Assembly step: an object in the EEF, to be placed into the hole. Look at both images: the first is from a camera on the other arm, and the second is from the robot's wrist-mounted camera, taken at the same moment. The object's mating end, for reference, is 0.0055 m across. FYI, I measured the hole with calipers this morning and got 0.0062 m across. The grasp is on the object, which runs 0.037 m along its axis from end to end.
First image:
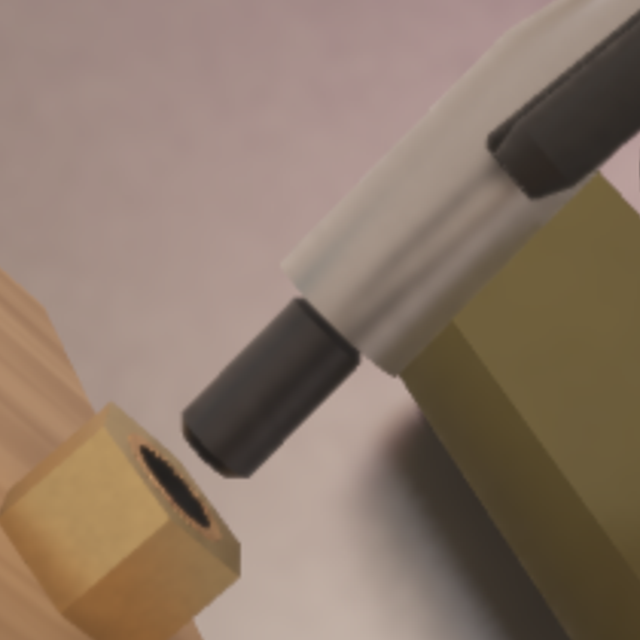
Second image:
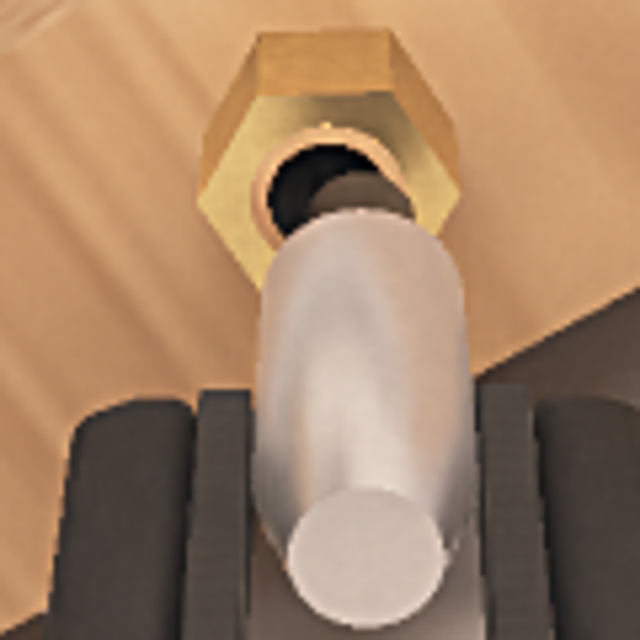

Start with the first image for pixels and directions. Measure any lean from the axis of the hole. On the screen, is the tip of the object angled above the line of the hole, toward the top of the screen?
No
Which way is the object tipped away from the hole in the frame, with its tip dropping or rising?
dropping
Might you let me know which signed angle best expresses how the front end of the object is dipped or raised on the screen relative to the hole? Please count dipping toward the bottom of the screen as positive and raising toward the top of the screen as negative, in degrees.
+5°
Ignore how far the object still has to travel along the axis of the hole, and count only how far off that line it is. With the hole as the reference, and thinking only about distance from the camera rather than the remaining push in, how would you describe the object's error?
Further from the camera than the target
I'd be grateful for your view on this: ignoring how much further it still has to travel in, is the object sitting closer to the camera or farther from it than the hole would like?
farther
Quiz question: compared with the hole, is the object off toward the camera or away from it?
Away from it
